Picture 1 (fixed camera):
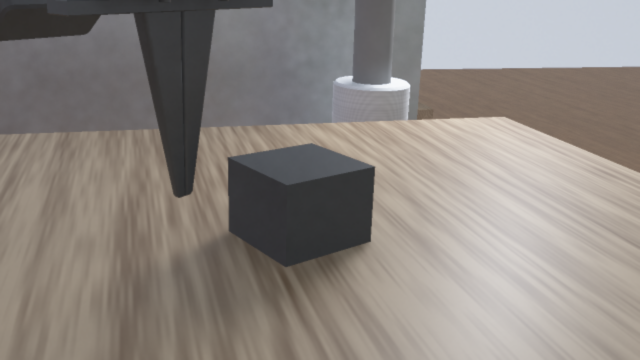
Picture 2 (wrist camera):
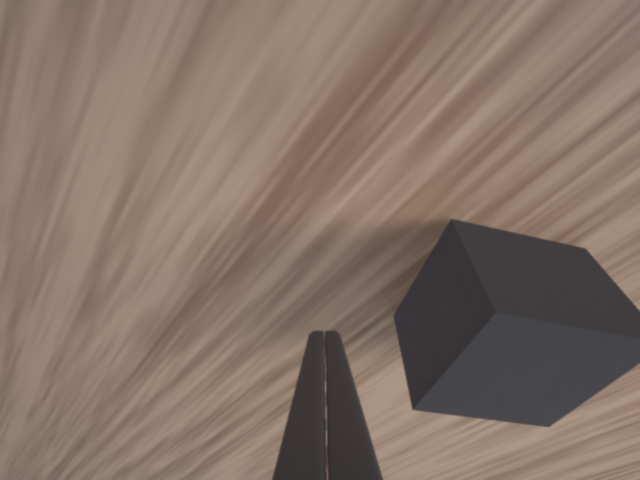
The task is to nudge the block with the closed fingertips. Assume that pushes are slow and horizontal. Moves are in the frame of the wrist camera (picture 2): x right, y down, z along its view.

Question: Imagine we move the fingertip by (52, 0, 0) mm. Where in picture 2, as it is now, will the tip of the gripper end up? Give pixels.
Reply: (486, 333)

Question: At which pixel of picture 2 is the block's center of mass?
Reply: (501, 326)

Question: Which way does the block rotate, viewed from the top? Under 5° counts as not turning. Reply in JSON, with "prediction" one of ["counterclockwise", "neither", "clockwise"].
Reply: {"prediction": "clockwise"}
